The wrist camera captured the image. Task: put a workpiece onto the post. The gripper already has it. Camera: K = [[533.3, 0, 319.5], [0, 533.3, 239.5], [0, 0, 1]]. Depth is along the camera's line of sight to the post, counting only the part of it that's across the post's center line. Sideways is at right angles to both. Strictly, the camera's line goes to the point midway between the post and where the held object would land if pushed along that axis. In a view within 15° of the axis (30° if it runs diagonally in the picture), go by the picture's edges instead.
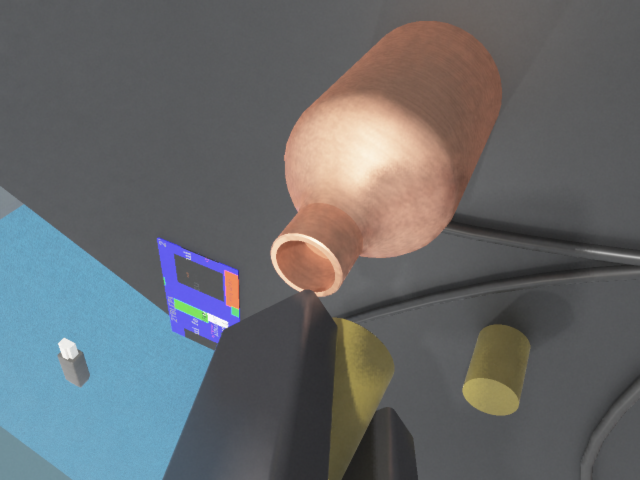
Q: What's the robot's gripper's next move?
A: Swing the workpiece's rear end 2 degrees right, pivoting on its leading end. Shift the workpiece 18.9 mm left and 14.8 mm to the near side. Then guide it straight on.

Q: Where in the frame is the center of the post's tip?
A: (305,267)

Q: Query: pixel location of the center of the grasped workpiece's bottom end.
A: (350,352)

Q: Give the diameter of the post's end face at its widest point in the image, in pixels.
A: 80

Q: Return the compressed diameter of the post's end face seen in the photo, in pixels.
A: 52

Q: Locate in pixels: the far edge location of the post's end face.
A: (293,289)

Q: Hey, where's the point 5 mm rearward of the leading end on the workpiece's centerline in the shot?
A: (341,367)

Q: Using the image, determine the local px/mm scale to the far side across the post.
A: 3.0

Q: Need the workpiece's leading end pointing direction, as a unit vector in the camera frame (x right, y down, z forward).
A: [0.47, -0.58, 0.67]

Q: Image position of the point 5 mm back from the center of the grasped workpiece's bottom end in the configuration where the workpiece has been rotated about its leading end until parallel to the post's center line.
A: (342,367)

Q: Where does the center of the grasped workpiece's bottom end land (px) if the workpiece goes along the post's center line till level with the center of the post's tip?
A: (354,344)
